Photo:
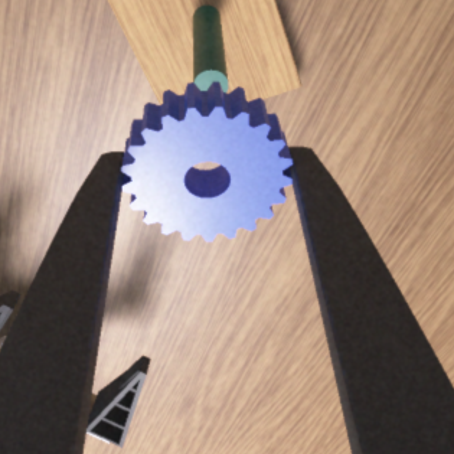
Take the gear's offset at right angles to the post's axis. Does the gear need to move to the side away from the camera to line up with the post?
Yes
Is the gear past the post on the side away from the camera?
No
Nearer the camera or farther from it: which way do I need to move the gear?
Farther from it.
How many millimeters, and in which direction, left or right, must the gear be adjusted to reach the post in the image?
2.8 mm, right
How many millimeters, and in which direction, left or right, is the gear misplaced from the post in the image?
2.8 mm, left
